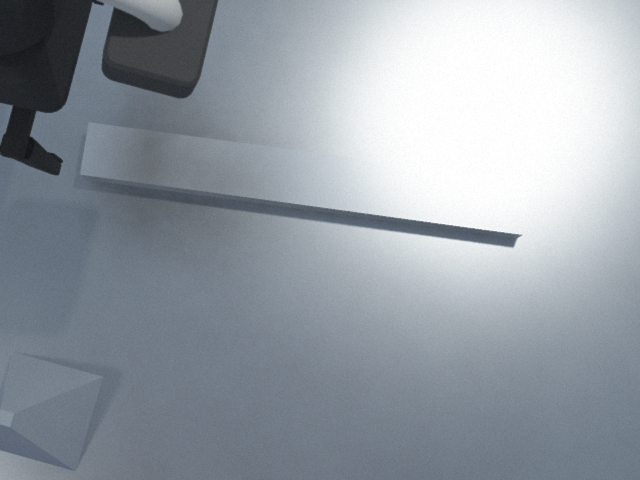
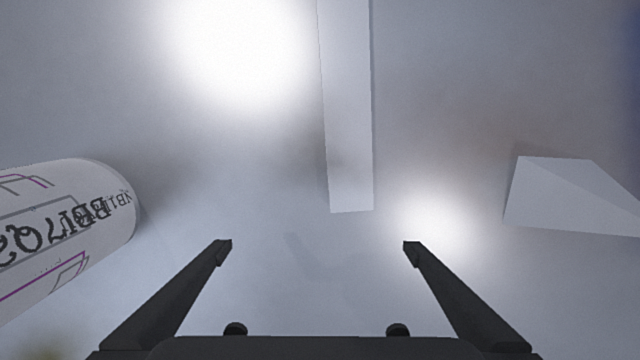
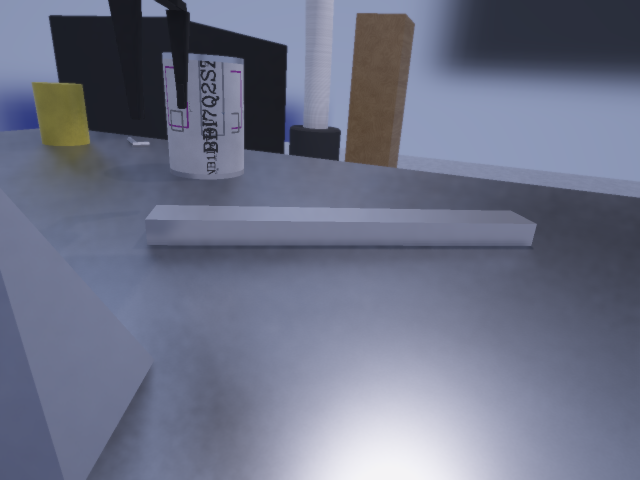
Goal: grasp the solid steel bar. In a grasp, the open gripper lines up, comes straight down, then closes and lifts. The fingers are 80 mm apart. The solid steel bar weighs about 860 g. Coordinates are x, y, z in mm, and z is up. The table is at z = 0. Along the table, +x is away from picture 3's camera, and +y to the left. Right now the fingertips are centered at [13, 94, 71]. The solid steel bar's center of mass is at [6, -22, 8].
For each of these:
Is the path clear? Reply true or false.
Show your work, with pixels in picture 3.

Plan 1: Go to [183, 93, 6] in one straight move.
Path of the gripper's tip: [163, 112] to [227, 166]
Height above the table: 71 mm to 6 mm
After 88 mm, the body of the gripper hits the can at [207, 60].
Answer: false
